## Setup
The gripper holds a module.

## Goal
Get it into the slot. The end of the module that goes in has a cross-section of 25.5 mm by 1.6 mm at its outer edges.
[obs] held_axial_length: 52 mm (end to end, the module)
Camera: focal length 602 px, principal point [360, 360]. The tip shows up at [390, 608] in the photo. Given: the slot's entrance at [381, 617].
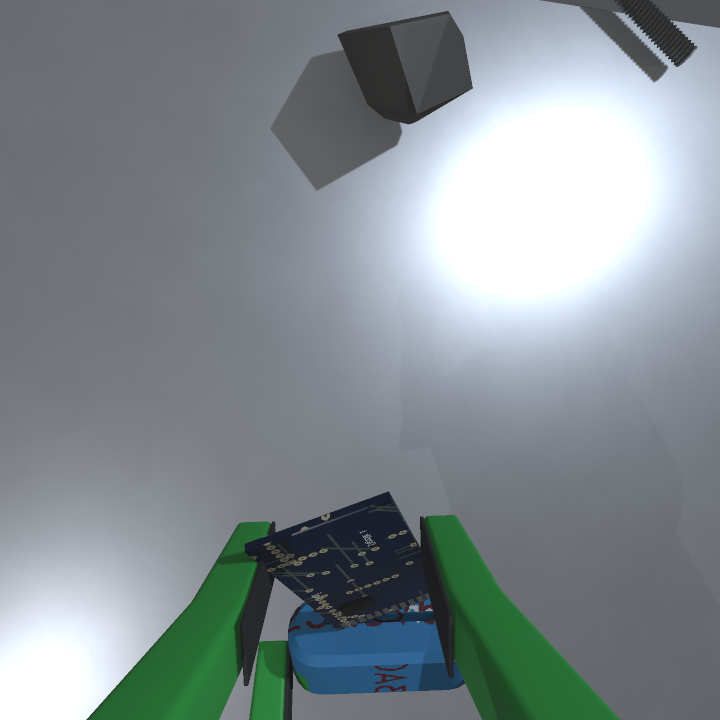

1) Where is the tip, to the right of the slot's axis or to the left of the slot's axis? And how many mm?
2.2 mm right
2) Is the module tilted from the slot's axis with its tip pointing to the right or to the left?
Right
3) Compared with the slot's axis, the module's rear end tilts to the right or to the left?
Left
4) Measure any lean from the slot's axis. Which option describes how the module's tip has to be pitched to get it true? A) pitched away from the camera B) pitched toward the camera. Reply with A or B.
B
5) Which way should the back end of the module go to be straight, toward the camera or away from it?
Away from the camera, by 14°.
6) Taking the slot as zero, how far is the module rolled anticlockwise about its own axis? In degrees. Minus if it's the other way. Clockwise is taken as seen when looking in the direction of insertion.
11
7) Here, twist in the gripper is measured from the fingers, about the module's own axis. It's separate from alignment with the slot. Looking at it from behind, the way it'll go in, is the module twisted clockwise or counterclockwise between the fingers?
counterclockwise
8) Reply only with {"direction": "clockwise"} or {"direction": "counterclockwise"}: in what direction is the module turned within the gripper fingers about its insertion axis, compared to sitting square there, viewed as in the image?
{"direction": "counterclockwise"}
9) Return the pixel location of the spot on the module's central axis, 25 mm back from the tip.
[361, 574]
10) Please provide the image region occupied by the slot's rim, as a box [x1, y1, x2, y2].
[324, 610, 437, 624]
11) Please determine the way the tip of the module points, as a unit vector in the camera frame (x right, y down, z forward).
[0.27, 0.59, 0.76]
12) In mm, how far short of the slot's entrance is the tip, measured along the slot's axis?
4.2 mm
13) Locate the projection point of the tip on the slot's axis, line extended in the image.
[381, 608]
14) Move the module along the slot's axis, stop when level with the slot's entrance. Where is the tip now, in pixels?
[390, 618]
